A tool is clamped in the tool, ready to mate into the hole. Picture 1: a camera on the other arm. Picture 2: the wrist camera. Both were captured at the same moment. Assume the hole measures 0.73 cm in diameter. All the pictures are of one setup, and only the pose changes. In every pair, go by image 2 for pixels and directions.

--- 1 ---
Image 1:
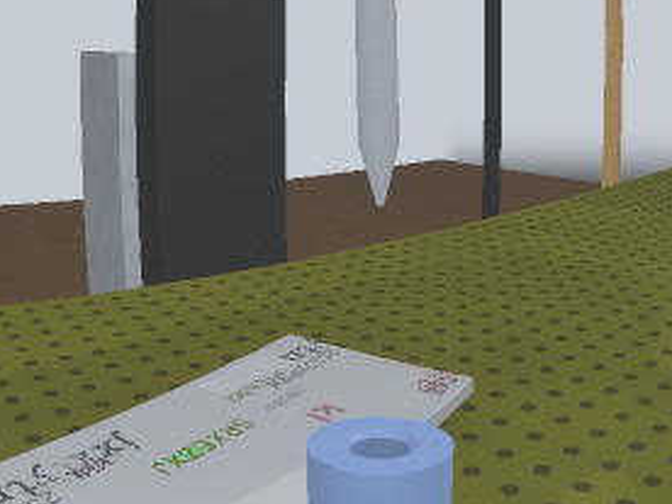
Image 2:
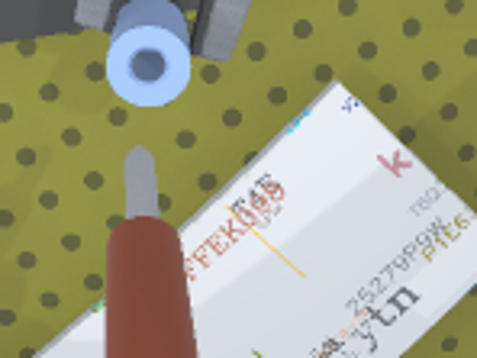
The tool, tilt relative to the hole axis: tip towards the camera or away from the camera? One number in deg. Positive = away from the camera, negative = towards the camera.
0.9
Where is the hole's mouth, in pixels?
[148, 67]
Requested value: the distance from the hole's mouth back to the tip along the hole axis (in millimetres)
29.0

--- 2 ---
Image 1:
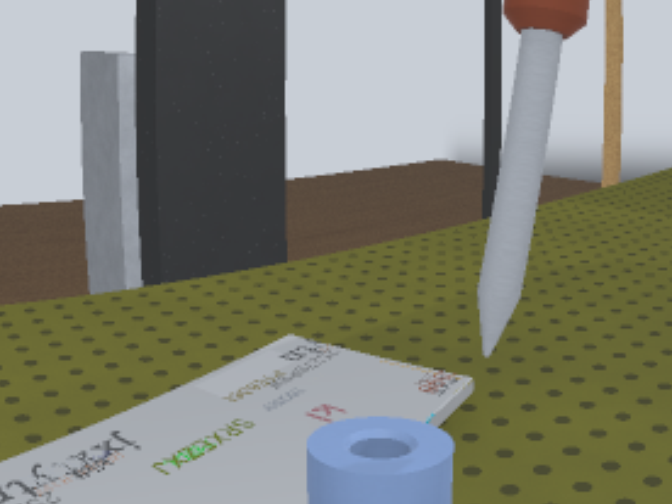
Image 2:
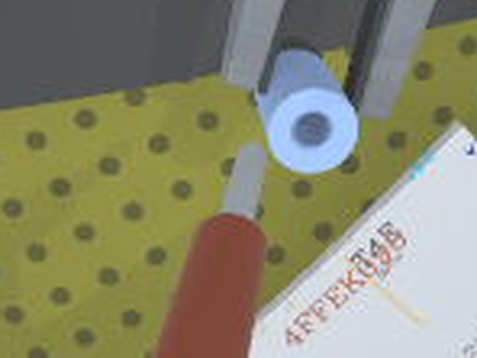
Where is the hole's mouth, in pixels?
[313, 131]
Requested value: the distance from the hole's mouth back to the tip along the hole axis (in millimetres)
11.2

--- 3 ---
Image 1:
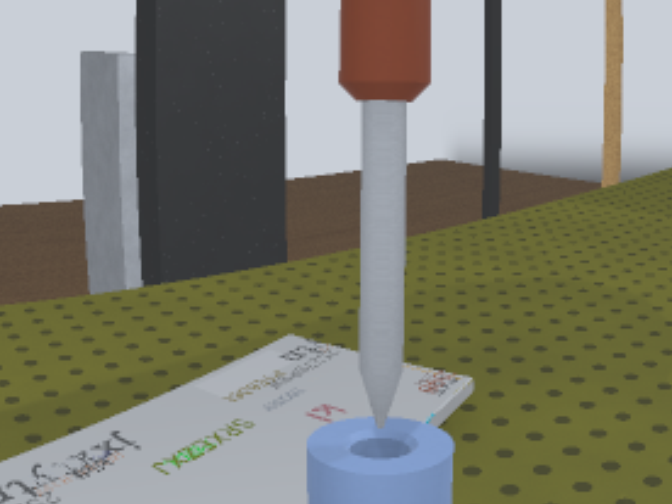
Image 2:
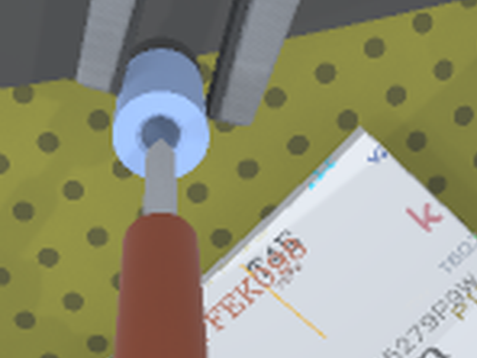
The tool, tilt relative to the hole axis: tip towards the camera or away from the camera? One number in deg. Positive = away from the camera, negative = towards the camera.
0.0
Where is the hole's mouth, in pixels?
[160, 136]
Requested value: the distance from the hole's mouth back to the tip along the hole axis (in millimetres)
2.2

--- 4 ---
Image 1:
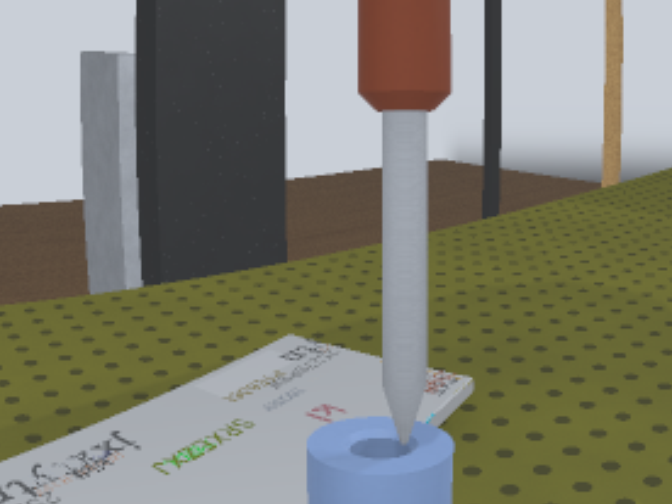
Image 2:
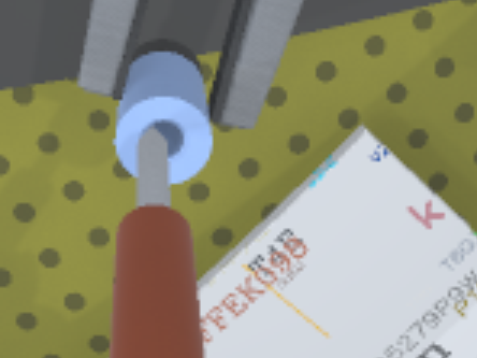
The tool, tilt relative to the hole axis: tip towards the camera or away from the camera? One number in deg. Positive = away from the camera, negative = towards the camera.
-0.8
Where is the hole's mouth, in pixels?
[163, 141]
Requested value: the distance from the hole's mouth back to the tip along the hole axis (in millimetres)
1.1
